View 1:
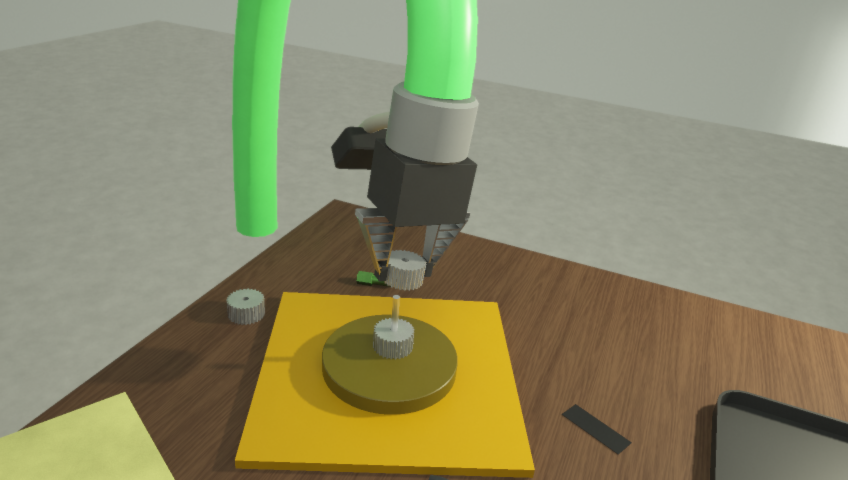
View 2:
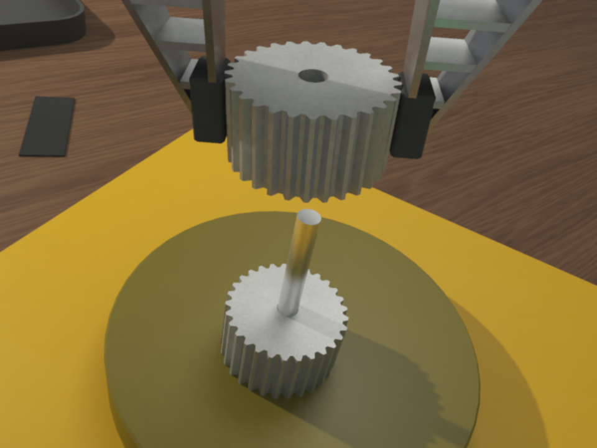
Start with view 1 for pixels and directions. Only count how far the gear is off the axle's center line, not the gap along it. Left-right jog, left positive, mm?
3.6 mm
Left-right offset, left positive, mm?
-3.6 mm
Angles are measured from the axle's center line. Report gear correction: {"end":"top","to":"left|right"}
{"end":"top","to":"left"}
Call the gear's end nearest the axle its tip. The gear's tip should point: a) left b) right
b
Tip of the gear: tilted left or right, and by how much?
Left by 6°
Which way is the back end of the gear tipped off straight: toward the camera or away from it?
The back end is tipped away from the camera.
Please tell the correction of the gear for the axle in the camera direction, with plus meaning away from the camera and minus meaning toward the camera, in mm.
-1.1 mm
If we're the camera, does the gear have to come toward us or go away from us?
toward us
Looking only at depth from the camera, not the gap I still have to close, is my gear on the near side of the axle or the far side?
It's on the far side.
